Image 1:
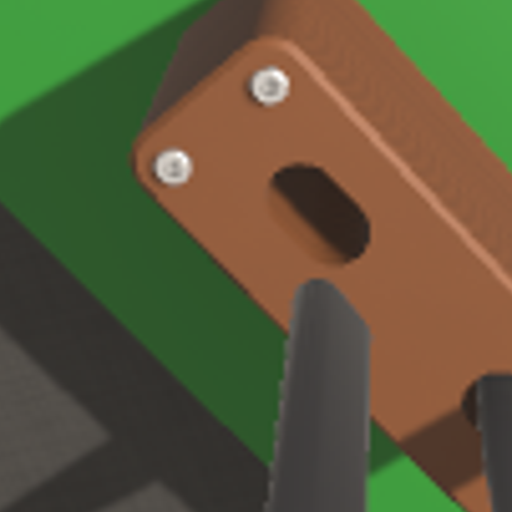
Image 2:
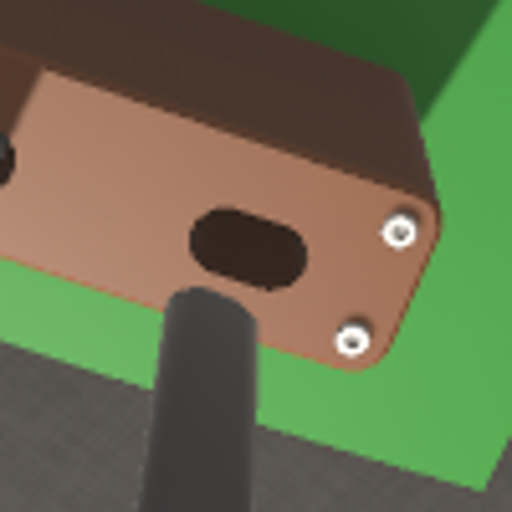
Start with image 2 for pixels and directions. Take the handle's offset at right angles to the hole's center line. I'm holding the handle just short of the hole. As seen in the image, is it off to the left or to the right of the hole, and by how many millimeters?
To the left, 3.9 mm
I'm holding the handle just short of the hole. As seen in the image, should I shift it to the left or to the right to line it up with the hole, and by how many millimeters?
To the right, 3.9 mm
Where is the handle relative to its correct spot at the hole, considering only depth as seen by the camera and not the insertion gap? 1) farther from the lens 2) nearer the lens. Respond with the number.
2
